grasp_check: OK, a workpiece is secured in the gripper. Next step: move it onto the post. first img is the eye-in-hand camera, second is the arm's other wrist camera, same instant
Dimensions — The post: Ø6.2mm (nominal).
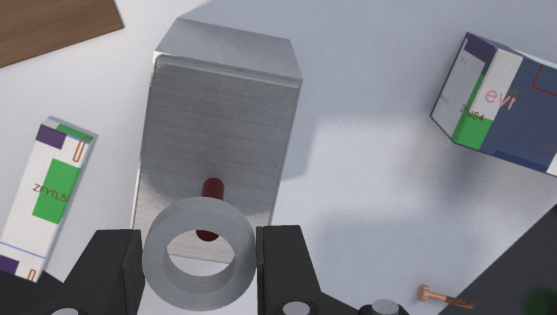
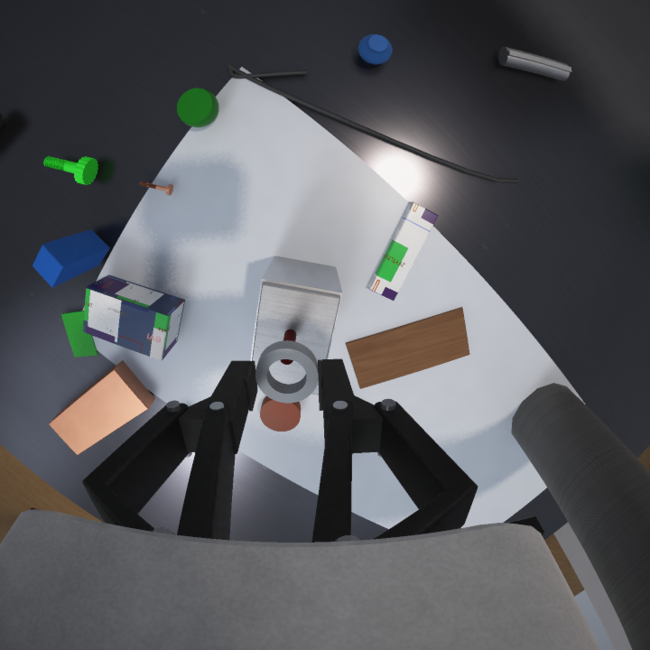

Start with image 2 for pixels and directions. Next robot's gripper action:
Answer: It's lined up and straight, so slide it straight on.
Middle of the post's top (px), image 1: [208, 230]
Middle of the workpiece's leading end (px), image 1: [201, 246]
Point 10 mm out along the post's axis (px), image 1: [205, 250]
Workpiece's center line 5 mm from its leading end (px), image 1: [200, 256]
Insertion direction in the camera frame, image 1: [-0.04, -0.35, 0.93]
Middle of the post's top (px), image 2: [286, 358]
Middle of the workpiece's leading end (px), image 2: [287, 367]
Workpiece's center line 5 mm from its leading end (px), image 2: [287, 373]
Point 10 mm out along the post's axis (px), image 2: [285, 369]
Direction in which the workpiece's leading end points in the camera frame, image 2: [-0.04, -0.37, 0.93]
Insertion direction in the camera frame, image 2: [-0.04, -0.36, 0.93]
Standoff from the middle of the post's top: 8.1 mm
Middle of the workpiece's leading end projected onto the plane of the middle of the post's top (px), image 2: [289, 358]
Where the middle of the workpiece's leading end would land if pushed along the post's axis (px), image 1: [203, 230]
